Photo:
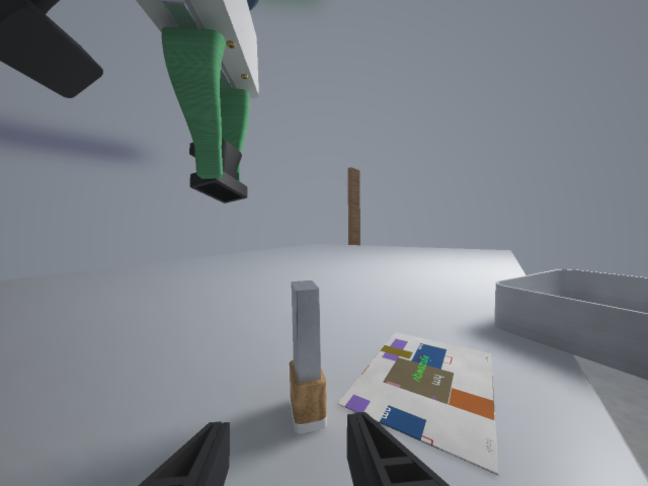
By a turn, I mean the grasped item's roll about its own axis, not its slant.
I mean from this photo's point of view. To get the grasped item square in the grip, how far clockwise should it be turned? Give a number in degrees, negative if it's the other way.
23
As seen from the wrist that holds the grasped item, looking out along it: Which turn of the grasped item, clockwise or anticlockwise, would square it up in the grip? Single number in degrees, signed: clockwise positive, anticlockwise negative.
-23
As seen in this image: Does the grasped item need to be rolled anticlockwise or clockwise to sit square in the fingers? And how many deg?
Clockwise, 23°
